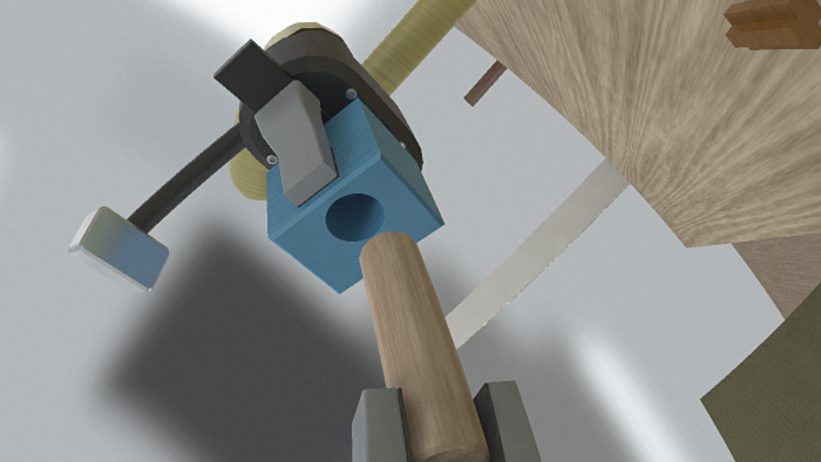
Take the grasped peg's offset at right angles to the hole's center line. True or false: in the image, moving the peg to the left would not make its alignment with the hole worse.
True
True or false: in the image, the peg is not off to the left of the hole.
True
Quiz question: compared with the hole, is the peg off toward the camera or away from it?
Toward it
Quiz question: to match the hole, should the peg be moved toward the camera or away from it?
Away from it
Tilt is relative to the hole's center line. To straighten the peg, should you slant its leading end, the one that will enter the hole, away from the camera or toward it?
toward
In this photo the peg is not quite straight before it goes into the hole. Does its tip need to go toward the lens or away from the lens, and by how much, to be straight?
Toward the lens, 5°
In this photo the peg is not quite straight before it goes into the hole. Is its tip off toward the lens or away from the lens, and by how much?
Away from the lens, 5°
